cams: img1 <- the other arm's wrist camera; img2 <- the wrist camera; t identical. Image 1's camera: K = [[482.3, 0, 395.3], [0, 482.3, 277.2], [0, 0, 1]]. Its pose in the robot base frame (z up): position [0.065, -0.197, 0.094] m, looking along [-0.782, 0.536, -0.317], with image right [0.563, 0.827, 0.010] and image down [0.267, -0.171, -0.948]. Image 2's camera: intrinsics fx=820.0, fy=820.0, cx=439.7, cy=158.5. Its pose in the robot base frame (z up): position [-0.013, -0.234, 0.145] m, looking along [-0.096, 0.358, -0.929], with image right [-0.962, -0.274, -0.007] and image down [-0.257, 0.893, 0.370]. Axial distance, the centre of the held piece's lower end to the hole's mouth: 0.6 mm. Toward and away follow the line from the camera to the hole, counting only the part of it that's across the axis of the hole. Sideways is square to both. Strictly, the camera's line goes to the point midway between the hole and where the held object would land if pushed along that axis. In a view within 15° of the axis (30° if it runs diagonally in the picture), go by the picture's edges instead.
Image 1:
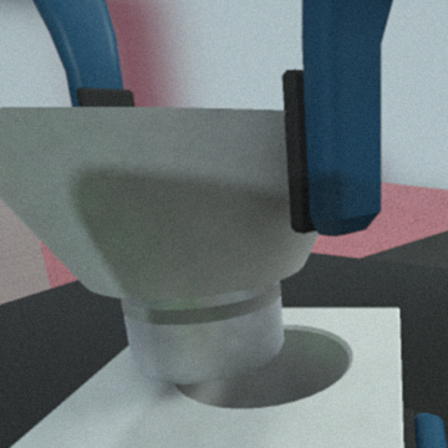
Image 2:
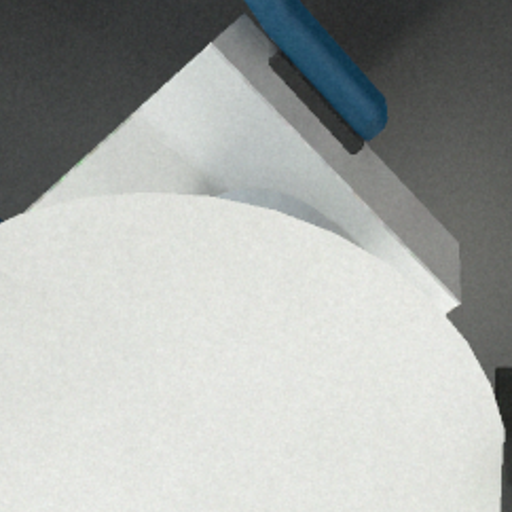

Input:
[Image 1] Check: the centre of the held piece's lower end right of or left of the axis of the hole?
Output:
left

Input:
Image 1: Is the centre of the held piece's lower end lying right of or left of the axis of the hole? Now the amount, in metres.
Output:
0.0076 m left

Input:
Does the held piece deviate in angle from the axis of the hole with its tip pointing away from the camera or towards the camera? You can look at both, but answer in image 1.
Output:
towards

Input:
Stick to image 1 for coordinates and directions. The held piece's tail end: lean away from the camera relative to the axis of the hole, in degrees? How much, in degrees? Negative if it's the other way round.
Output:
2

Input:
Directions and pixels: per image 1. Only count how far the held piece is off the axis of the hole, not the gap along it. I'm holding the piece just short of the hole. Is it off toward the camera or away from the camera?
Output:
It's off away from the camera.

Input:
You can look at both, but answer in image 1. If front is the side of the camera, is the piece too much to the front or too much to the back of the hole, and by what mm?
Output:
Too much to the back, 4.3 mm.
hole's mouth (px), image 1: (267, 359)
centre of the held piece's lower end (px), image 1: (212, 351)
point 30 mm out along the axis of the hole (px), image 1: (248, 153)
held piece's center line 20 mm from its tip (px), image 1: (196, 220)
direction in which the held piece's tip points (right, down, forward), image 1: [0.01, 0.96, 0.28]
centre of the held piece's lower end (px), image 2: (261, 267)
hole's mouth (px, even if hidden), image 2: (203, 296)
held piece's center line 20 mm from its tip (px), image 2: (225, 373)
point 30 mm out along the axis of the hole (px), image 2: (109, 476)
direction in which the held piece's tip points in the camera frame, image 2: [-0.03, -0.39, 0.92]
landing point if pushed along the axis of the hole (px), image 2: (262, 264)
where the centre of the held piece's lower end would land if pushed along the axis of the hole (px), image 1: (212, 354)

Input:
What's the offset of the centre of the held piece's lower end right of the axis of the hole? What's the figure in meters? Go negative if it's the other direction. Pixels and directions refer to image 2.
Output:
0.0047

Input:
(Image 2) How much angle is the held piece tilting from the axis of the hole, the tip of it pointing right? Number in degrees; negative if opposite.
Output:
-2

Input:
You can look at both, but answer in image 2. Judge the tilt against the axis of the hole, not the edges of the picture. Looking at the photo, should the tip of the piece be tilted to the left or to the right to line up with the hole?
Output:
To the right.
